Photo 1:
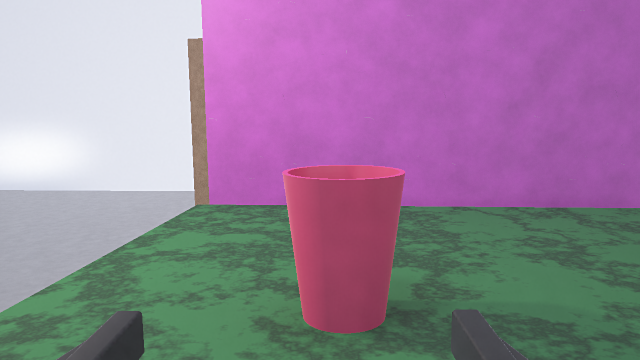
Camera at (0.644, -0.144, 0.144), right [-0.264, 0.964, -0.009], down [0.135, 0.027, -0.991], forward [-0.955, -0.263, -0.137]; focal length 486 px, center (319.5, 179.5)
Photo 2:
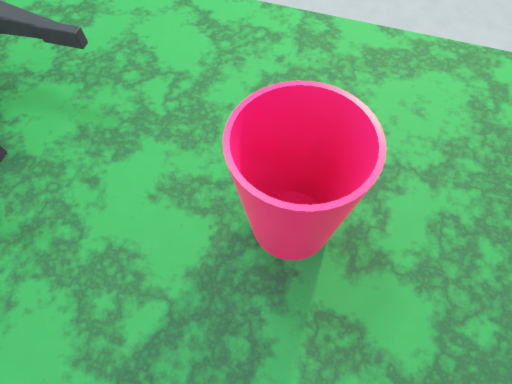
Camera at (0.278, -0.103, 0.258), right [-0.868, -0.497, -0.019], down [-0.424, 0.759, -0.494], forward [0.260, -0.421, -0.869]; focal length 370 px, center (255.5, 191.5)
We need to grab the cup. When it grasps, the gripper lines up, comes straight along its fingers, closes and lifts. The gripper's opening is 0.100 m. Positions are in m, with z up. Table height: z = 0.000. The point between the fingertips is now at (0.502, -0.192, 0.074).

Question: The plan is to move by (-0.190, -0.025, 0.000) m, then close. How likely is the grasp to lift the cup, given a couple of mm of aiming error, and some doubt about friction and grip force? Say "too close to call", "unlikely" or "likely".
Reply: likely

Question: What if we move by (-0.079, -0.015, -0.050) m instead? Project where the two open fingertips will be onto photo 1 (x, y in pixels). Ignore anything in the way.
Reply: (219, 354) and (418, 354)

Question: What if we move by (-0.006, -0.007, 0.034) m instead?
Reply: (129, 225) and (430, 223)
